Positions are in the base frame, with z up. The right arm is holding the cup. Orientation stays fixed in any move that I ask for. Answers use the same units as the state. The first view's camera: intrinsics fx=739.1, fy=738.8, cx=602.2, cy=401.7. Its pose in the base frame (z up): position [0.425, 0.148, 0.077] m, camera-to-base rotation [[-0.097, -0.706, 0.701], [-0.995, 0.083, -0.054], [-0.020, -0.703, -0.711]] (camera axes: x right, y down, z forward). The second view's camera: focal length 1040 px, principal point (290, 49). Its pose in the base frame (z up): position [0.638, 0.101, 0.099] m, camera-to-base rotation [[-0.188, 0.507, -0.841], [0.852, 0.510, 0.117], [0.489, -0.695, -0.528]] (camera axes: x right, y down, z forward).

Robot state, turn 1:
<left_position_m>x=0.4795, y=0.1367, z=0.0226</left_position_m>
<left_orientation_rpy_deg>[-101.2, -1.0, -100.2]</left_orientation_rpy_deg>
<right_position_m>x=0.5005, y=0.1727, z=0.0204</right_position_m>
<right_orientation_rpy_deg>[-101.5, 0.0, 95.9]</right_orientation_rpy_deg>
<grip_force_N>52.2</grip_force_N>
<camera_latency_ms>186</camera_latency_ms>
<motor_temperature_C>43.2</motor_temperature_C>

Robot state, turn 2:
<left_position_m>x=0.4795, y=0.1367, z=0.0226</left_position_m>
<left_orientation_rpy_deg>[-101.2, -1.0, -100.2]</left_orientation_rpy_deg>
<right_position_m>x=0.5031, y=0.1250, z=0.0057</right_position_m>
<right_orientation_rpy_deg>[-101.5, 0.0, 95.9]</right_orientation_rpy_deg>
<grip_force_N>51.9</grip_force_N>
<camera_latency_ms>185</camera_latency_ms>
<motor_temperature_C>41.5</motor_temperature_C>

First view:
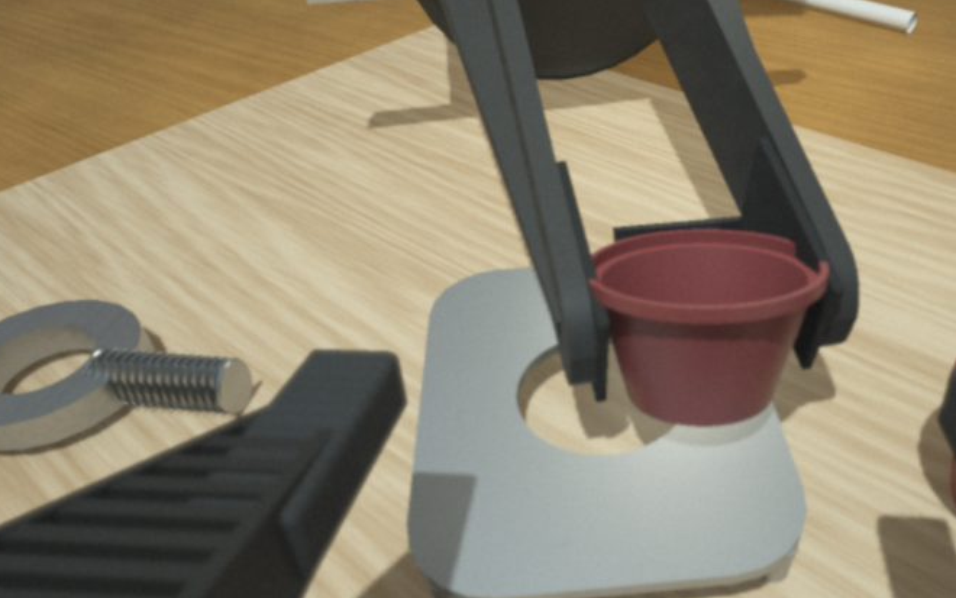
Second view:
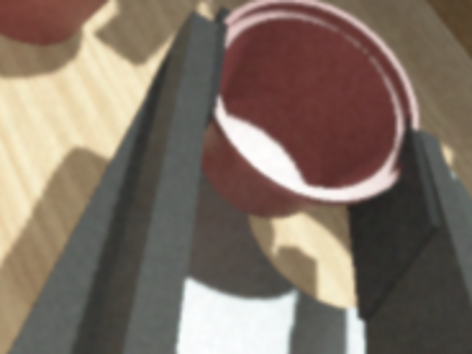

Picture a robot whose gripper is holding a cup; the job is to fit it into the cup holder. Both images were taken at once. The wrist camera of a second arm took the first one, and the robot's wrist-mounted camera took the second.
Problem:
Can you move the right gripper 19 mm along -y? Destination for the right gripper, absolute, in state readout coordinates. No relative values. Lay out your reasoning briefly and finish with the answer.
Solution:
Now at x=0.5031, y=0.1250, z=0.0057
Move by x=0.0000, y=-0.0190, z=0.0000
x: 0.5031 + 0.0000 = 0.5031
y: 0.1250 - 0.0190 = 0.1060
z: 0.0057 + 0.0000 = 0.0057
So: x=0.5031, y=0.1060, z=0.0057
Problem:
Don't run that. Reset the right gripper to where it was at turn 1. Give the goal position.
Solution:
x=0.5005, y=0.1727, z=0.0204
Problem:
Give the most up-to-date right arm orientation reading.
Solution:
[-101.5, 0.0, 95.9]
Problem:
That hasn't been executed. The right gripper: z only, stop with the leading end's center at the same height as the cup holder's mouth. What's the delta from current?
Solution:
x=0.0000, y=0.0000, z=-0.0033
